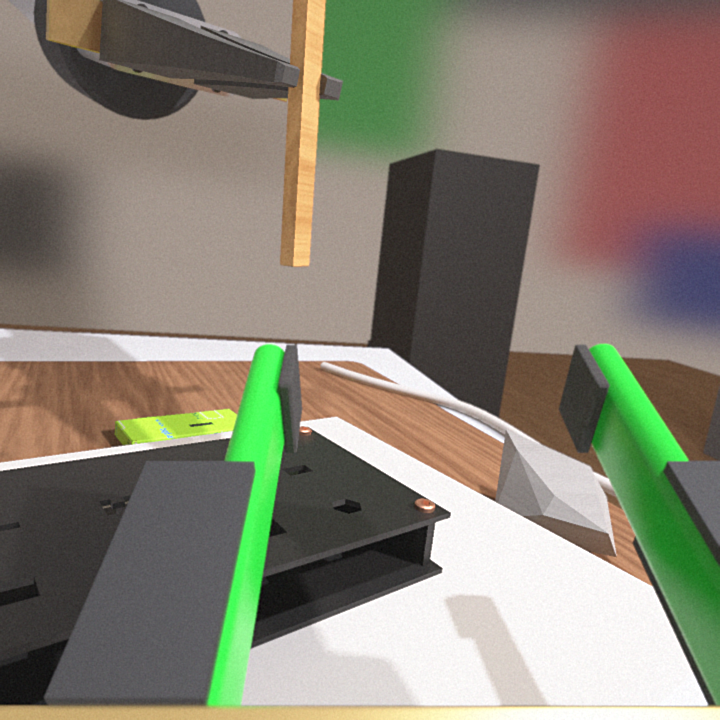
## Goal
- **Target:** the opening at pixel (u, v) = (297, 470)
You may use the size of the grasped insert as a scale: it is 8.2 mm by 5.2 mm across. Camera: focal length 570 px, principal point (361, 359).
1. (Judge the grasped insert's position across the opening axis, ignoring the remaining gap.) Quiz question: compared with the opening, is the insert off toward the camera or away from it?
Away from it
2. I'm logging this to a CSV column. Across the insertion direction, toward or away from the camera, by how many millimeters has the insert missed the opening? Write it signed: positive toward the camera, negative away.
-10
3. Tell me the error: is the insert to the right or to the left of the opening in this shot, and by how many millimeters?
To the left, 6 millimeters
